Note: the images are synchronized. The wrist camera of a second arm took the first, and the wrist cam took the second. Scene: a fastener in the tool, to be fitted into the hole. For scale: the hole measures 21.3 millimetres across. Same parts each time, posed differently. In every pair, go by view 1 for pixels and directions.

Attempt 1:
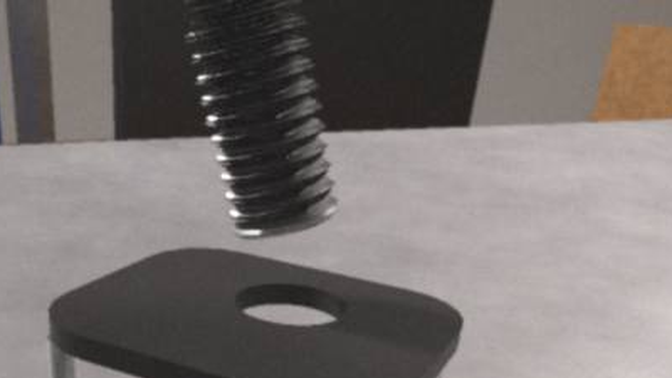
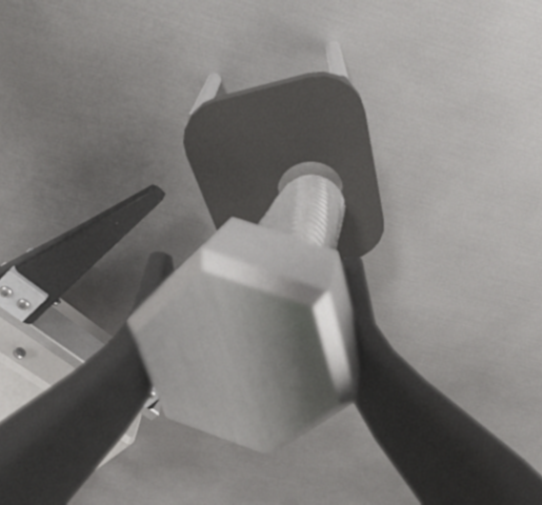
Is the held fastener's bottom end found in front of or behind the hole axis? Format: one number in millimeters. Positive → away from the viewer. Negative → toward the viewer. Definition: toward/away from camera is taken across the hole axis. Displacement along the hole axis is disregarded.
2
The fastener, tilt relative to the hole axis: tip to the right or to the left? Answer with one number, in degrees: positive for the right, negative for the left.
17
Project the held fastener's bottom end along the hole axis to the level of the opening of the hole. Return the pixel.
(278, 297)
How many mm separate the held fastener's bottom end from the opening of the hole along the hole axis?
14 mm

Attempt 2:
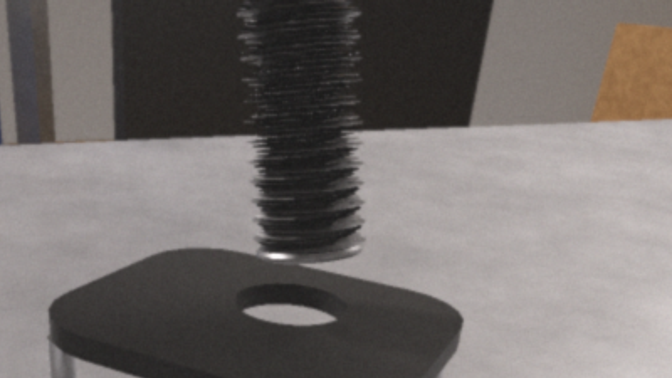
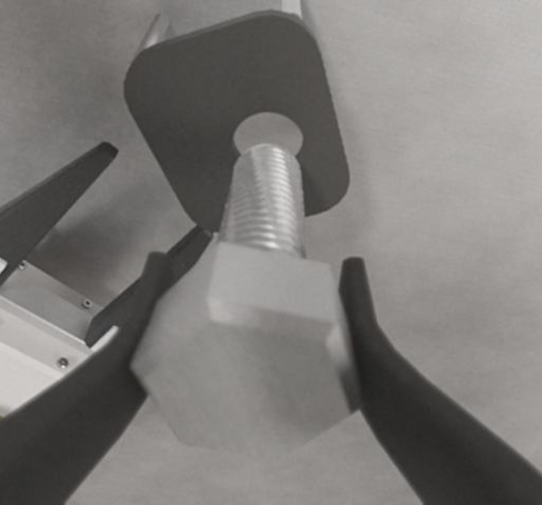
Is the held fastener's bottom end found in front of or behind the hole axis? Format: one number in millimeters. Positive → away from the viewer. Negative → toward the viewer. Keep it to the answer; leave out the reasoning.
-2
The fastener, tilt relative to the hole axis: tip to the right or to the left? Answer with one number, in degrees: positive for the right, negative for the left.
9
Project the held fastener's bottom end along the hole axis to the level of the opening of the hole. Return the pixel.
(304, 308)
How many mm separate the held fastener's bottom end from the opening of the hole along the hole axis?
10 mm
